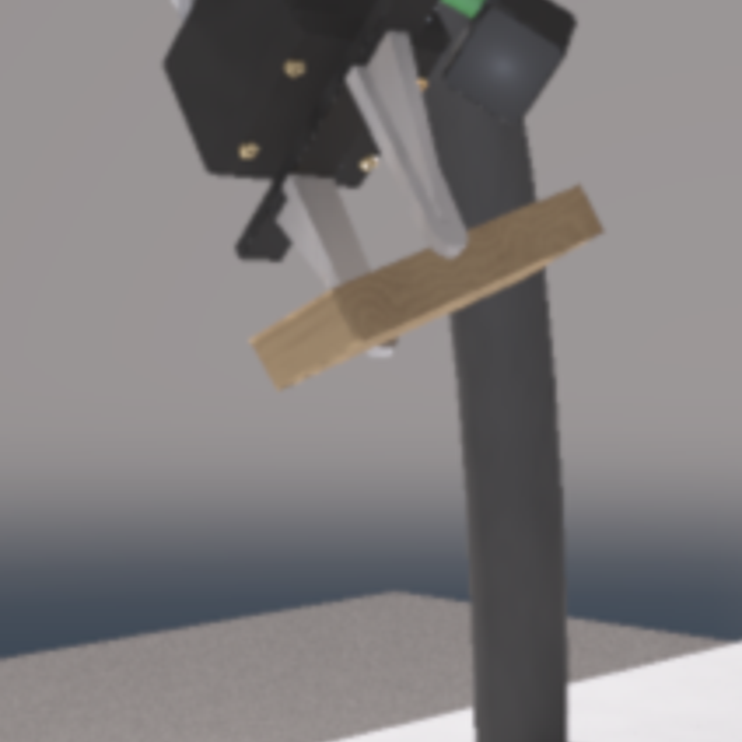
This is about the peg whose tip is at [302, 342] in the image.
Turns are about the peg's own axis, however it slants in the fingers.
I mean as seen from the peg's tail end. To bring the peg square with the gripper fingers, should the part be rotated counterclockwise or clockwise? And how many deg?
19° clockwise
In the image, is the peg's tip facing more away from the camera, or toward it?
Toward
